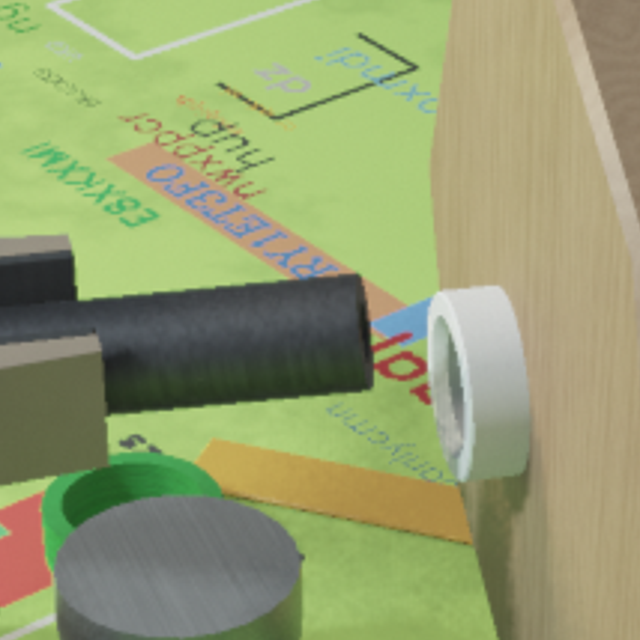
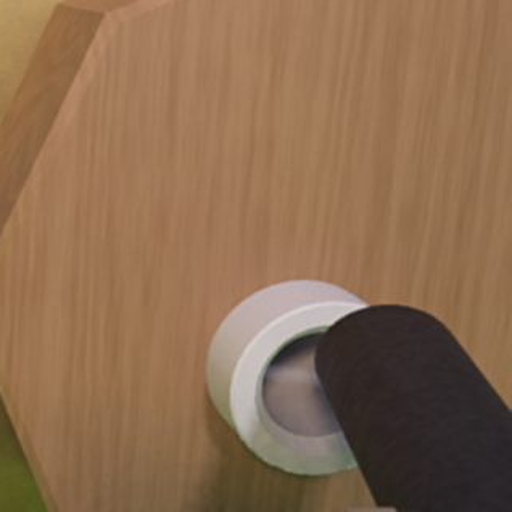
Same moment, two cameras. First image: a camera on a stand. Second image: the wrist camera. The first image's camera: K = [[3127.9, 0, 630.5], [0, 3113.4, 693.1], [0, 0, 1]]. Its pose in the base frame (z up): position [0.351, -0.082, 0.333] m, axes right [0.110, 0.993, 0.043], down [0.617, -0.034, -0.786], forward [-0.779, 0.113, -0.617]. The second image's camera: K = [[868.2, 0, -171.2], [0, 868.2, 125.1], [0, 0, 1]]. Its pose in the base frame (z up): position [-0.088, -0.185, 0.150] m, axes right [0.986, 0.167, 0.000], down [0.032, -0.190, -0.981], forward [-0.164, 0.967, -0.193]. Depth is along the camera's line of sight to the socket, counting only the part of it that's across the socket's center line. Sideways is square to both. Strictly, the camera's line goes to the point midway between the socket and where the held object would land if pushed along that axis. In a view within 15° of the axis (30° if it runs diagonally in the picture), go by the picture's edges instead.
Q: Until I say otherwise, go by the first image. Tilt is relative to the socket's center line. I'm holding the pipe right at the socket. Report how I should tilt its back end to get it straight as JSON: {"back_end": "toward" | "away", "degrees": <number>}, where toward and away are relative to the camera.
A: {"back_end": "toward", "degrees": 16}
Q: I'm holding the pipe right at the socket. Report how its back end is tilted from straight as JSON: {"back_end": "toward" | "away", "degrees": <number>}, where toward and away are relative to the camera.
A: {"back_end": "away", "degrees": 16}
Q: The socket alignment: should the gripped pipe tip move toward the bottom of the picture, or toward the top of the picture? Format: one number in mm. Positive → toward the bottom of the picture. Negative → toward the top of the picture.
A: 9.3
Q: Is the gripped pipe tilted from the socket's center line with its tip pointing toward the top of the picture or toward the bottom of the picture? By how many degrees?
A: down, 1°
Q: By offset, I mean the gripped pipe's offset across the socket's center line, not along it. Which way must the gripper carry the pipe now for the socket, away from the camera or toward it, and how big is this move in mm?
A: Away from the camera, 5.7 mm.
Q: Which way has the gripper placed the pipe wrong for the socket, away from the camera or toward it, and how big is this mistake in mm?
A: Toward the camera, 5.7 mm.
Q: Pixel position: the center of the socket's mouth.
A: (448, 387)
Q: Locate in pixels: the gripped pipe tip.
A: (365, 332)
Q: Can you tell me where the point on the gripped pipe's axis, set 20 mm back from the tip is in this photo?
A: (226, 345)
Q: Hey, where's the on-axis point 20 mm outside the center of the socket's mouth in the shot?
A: (312, 403)
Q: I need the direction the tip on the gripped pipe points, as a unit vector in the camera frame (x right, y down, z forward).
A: [1.00, -0.09, -0.04]
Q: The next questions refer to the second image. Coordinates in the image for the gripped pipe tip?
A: (385, 360)
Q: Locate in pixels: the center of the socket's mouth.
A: (326, 391)
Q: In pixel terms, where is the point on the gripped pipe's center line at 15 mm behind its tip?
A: (429, 434)
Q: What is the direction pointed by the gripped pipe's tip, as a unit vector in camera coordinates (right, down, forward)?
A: [0.25, -0.32, 0.91]
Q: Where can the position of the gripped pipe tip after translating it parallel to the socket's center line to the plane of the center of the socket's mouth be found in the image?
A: (333, 322)
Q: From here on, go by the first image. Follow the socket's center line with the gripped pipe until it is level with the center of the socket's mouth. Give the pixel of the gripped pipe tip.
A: (448, 322)
